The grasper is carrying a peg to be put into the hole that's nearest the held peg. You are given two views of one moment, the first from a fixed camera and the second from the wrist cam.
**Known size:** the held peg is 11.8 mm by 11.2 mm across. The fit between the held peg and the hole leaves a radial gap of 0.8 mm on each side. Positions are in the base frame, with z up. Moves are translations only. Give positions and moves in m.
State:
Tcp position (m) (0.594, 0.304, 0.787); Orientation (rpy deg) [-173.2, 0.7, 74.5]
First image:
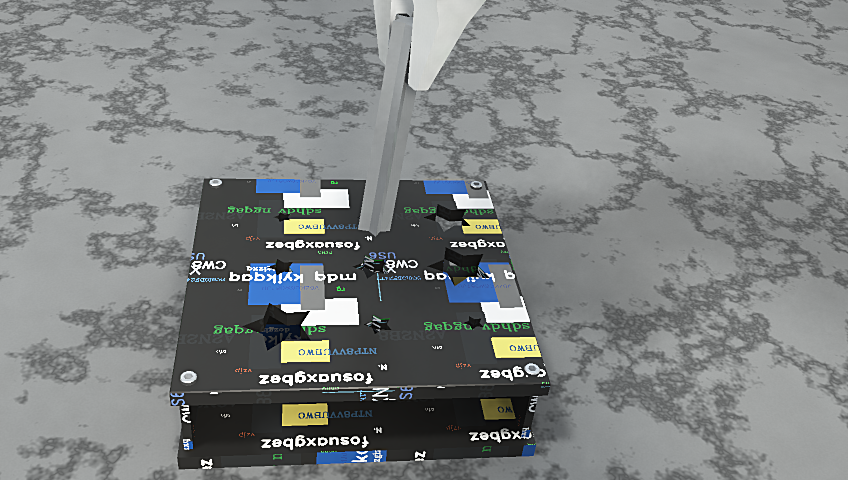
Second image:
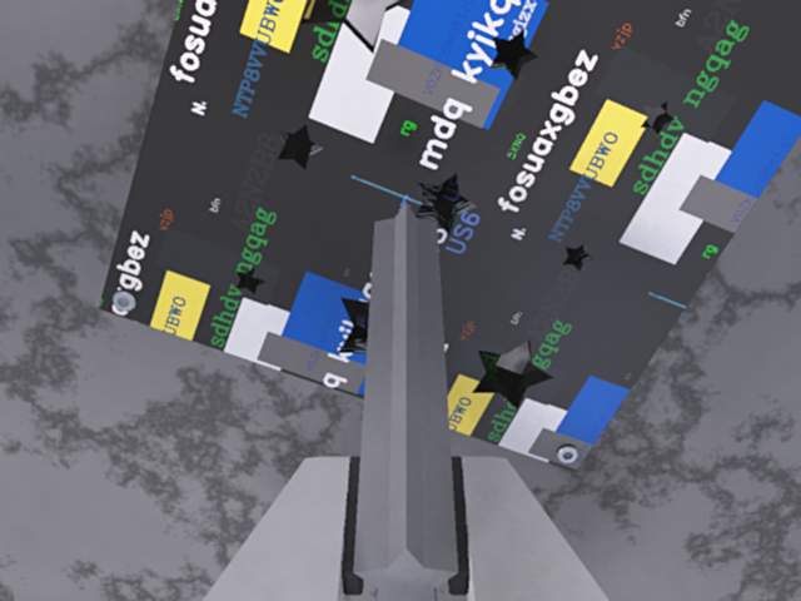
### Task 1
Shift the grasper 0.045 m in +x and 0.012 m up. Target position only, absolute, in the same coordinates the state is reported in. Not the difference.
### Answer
(0.639, 0.304, 0.799)
